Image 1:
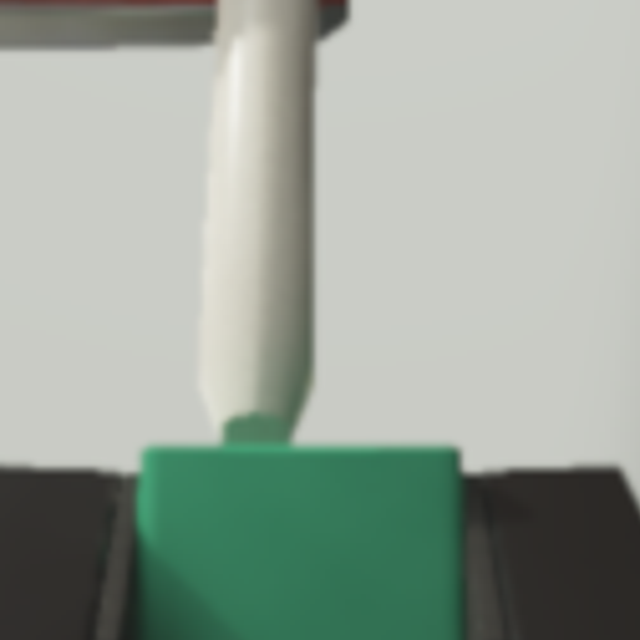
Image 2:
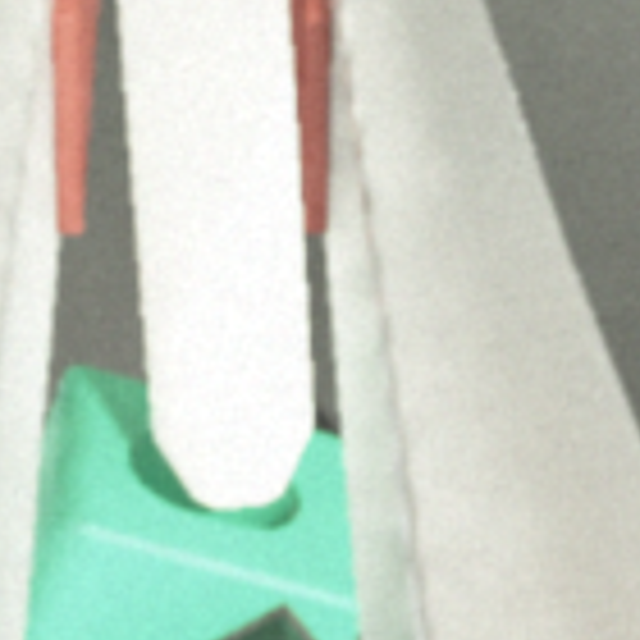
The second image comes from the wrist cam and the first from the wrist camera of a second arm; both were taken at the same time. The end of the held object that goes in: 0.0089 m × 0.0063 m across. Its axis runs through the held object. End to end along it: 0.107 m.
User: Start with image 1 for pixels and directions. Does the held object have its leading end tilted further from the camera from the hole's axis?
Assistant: no
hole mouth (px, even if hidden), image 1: x=301, y=467
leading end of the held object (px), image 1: x=255, y=436
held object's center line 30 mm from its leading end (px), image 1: x=267, y=34
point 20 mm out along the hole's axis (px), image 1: x=301, y=127
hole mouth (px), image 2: x=214, y=478
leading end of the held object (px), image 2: x=236, y=484
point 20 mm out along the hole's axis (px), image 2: x=328, y=189
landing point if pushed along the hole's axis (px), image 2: x=227, y=507
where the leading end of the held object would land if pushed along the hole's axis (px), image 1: x=255, y=465

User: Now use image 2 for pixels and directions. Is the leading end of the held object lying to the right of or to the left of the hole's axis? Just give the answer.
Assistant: right
